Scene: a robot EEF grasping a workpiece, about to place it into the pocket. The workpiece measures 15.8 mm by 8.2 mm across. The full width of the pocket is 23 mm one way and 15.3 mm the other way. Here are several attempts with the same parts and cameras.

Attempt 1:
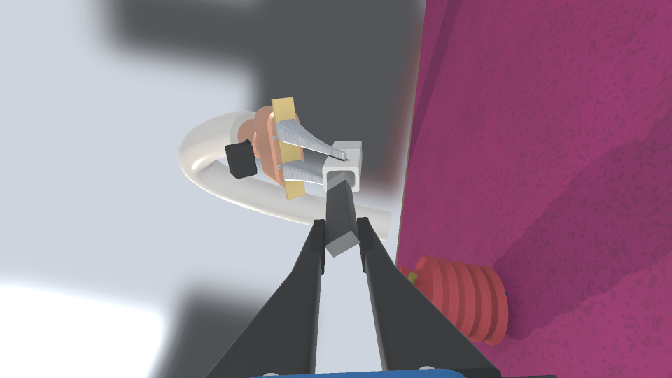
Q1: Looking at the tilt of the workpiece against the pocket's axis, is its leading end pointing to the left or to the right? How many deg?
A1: left, 7°

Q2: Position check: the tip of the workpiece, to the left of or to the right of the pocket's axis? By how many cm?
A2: left, 0.1 cm

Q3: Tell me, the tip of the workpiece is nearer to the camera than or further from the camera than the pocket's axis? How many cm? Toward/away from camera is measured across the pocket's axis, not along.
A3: nearer, 0.5 cm

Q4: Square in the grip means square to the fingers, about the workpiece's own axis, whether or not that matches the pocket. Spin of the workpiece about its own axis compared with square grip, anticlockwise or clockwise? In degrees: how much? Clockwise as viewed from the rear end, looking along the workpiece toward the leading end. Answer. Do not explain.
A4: anticlockwise, 31°

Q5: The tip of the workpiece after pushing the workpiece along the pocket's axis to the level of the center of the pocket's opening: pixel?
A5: [340, 173]

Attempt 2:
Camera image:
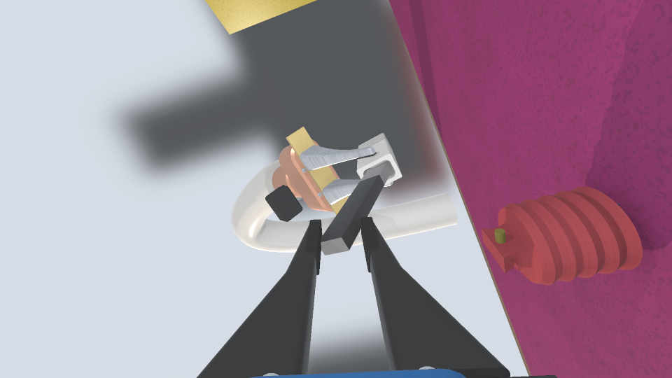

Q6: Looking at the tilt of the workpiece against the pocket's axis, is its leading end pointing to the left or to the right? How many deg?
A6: right, 20°

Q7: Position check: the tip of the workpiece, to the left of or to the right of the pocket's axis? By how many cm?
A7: 0.0 cm

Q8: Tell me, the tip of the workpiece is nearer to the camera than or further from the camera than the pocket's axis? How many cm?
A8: nearer, 0.6 cm

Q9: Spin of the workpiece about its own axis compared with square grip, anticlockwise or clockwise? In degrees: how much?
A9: anticlockwise, 29°

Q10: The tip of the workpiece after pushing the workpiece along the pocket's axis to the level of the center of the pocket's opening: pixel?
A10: [378, 166]

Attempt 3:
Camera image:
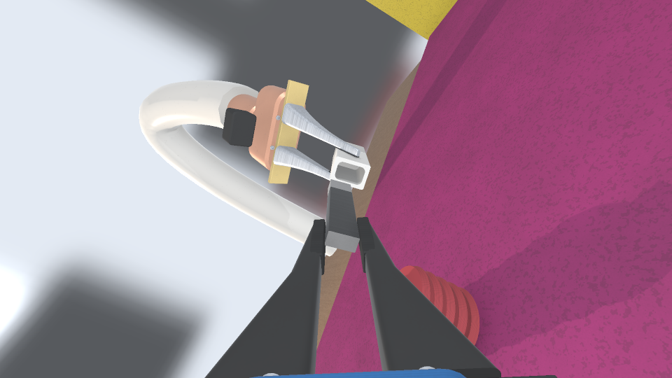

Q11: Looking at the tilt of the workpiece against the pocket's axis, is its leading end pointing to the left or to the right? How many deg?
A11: left, 2°

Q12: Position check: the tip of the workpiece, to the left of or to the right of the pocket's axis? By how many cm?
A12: left, 0.8 cm

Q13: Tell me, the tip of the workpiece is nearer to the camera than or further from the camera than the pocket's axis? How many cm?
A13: further, 0.5 cm

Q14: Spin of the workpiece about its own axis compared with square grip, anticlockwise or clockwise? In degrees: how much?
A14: clockwise, 19°

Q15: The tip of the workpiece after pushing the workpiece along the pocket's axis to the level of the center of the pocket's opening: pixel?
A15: [339, 179]

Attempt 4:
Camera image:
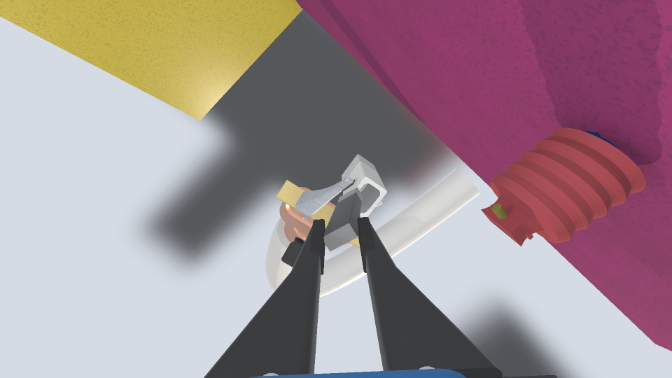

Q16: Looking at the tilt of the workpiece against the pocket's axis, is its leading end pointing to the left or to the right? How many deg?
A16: right, 5°

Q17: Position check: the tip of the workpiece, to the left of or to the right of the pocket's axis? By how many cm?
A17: left, 1.0 cm

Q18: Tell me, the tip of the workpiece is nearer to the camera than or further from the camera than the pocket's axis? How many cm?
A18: nearer, 0.4 cm

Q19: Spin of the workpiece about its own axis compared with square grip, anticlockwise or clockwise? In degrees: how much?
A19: anticlockwise, 28°

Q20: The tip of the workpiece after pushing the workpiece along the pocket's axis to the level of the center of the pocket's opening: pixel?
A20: [351, 196]

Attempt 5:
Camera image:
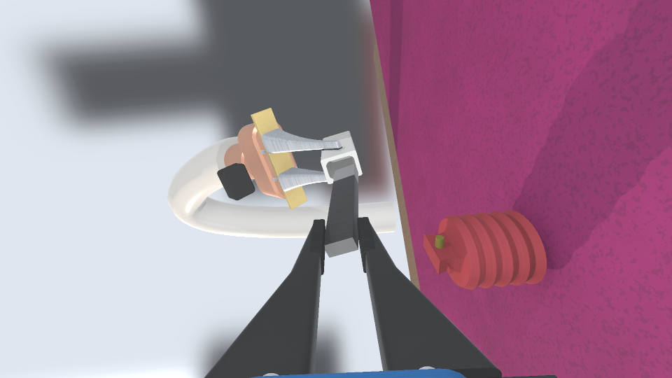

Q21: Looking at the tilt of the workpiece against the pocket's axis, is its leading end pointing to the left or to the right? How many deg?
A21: right, 6°

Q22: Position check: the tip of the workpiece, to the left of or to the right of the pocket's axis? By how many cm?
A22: right, 0.3 cm

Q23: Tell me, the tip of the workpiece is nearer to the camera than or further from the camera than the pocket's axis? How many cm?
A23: nearer, 0.2 cm

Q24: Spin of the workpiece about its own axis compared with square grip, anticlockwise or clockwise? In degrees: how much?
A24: anticlockwise, 20°

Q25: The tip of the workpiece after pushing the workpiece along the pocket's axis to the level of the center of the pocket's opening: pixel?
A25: [345, 165]

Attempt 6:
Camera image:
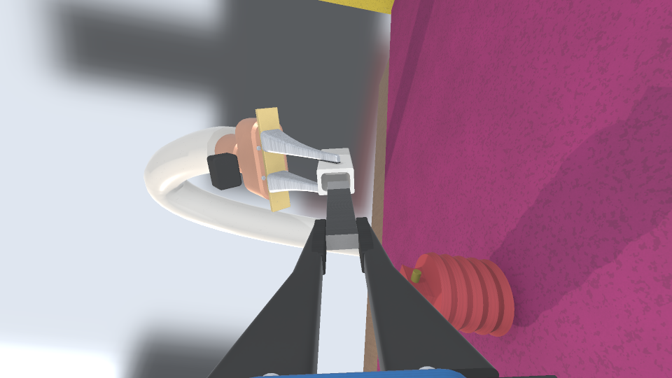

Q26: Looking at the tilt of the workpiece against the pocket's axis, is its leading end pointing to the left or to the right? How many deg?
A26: left, 1°

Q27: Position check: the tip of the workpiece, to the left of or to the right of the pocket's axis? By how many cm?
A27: right, 0.2 cm

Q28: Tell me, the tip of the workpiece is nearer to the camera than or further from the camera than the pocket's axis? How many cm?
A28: 0.0 cm

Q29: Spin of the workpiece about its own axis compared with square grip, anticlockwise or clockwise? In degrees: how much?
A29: 0°

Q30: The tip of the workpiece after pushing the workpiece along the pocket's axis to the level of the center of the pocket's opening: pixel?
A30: [338, 181]
